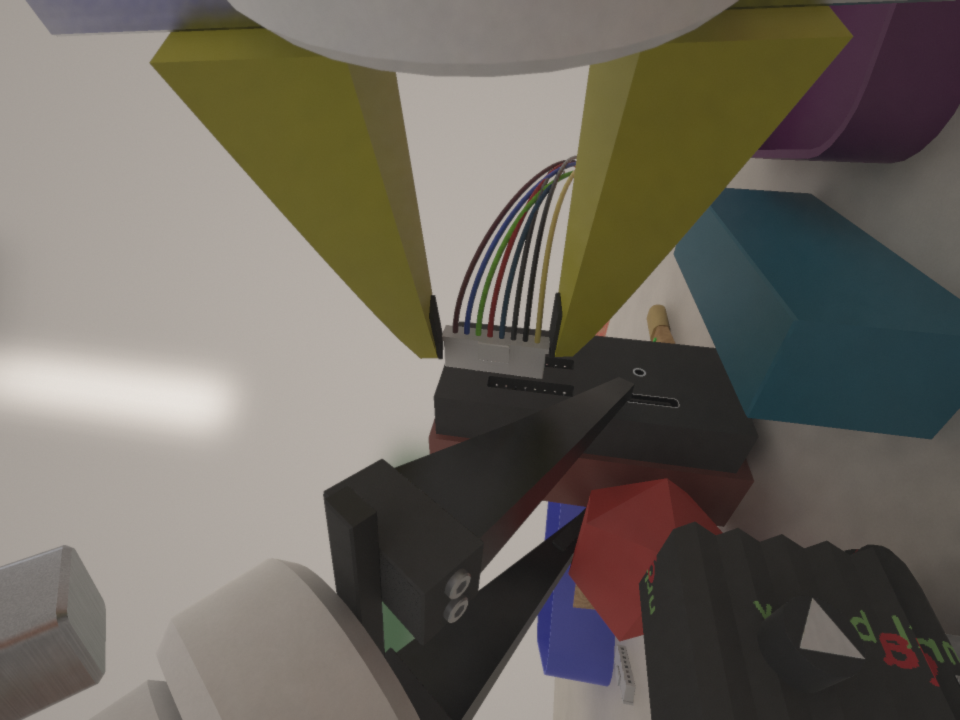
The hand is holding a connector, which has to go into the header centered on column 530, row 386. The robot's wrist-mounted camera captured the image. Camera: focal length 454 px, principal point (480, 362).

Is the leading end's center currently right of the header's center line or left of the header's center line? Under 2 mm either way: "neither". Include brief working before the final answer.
Leading end at (494, 367), header at (530, 386)
Gap along the axis ≈ 22.4 mm
Pushed straight in, it lands at (492, 409)
Its miss has a component of 36.1 px left
Scale that way ≈ 2.4 px/mm
Offset = 36.1 / 2.4 = 15.0 mm
Answer: Left

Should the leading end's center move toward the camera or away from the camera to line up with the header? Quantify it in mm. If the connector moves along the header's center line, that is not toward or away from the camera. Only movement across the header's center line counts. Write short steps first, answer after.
Leading end at (494, 367), header at (530, 386)
Gap along the axis ≈ 22.4 mm
Pushed straight in, it lands at (492, 409)
Its miss has a component of 26.7 px toward the camera
Scale that way ≈ 1.66 px/mm
Offset = 26.7 / 1.66 = 16.1 mm
Answer: 16.1 mm away

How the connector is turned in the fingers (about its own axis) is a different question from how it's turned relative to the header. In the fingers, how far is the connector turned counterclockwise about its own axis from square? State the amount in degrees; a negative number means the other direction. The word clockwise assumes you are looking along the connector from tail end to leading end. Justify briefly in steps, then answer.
Across its leading end, its midline runs from (446, 361) to (543, 373)
Square in the fingers, that would run from (445, 366) to (543, 368)
So it's rolled about 9° clockwise
Answer: -9

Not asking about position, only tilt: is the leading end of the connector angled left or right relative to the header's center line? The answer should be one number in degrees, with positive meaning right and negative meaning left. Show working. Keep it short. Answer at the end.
Leading end at (494, 367)
10 mm back along its center line: (495, 346)
If it were straight, that would be at (495, 346)
The difference has a component of 0.0 px left
At about 2.77 px/mm, that's 0.0 / 2.77 = 0.0 mm
Its tail end leans asin(0.0 / 10) = 0° that way
Answer: 0
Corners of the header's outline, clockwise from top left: (489, 375), (574, 385), (574, 397), (486, 386)
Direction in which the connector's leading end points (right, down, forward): [-0.02, 0.77, 0.64]
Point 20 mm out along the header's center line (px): (534, 349)
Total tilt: 0°
